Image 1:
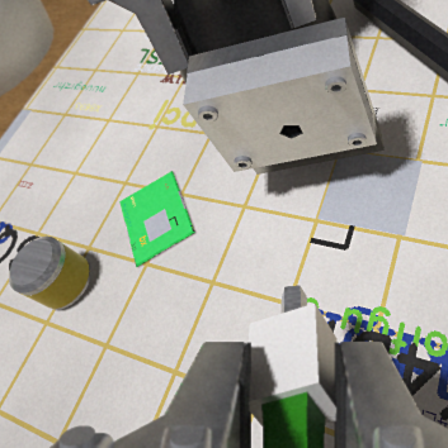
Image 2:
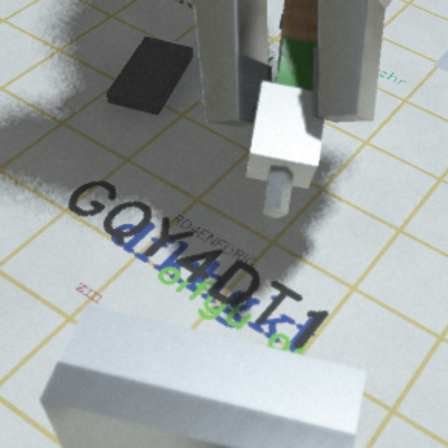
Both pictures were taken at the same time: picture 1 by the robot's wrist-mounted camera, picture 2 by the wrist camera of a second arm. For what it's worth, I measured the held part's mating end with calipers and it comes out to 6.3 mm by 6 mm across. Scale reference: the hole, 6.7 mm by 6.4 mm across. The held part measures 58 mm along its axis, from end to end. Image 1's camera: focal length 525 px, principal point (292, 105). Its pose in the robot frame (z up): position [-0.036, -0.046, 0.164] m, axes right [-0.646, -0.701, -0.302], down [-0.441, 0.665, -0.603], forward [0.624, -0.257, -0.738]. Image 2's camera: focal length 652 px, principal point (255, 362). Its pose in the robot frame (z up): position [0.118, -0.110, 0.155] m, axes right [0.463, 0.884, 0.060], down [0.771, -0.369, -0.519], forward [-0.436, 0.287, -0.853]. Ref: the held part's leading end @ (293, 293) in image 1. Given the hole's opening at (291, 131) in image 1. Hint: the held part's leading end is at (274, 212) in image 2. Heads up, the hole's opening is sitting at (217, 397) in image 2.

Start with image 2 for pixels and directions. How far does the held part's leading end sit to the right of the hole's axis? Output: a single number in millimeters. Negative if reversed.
-0.3
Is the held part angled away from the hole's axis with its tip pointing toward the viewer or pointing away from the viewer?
away
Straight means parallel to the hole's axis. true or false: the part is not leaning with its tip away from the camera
false
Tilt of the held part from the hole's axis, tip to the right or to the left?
right
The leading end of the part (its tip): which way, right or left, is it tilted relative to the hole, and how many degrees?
Right, 8°
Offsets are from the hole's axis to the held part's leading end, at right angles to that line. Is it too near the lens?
Yes
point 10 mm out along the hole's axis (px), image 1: (292, 158)
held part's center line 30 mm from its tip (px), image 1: (293, 414)
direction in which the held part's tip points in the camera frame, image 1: [0.00, -0.48, 0.88]
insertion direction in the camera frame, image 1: [-0.02, -0.77, 0.64]
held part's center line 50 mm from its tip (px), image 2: (302, 29)
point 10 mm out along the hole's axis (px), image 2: (230, 357)
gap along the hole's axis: 51.2 mm
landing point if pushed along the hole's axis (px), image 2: (217, 393)
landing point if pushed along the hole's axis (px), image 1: (289, 128)
